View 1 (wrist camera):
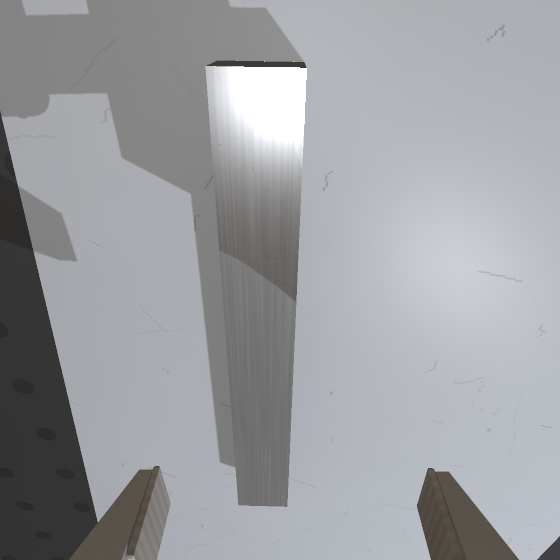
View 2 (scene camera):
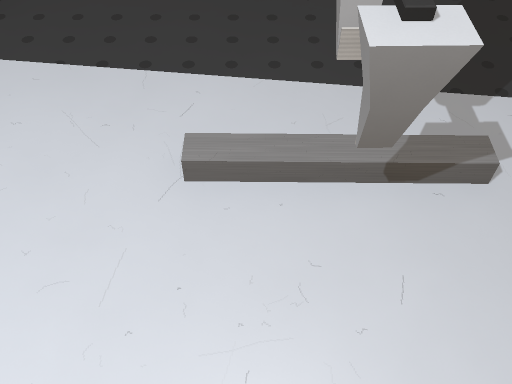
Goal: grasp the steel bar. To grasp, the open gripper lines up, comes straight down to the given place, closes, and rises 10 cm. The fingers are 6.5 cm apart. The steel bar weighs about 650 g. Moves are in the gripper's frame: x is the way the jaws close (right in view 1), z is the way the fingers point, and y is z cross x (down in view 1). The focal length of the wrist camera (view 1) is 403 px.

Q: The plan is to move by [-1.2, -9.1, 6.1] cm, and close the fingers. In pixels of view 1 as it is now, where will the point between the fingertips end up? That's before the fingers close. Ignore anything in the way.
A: [244, 62]

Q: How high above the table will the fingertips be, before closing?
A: 0.6 cm

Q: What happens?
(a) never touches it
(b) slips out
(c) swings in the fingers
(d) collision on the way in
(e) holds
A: c

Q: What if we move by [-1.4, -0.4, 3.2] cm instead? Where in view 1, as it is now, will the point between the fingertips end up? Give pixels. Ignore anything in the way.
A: [247, 380]

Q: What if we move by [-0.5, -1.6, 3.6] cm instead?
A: [276, 343]

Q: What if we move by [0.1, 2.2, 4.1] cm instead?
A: [294, 412]

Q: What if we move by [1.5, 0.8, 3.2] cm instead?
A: [337, 406]

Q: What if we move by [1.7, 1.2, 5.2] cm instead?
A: [338, 372]

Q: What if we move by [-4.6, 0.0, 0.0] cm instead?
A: [115, 484]
